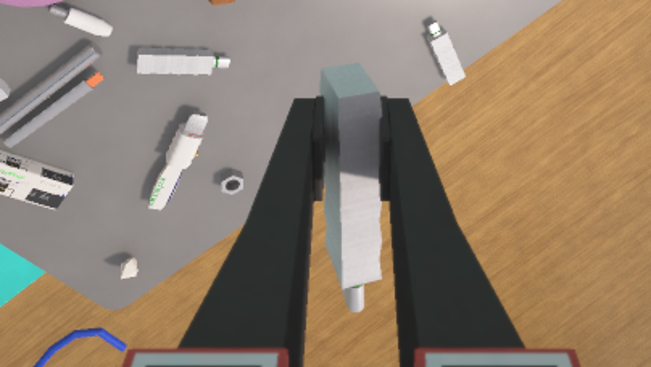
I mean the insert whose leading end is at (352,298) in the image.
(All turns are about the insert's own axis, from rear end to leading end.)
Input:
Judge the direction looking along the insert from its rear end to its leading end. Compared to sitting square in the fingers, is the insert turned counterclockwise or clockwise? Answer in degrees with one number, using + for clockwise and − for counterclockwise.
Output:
-17.3
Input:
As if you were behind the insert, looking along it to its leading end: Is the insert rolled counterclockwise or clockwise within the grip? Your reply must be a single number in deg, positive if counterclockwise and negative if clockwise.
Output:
17.3
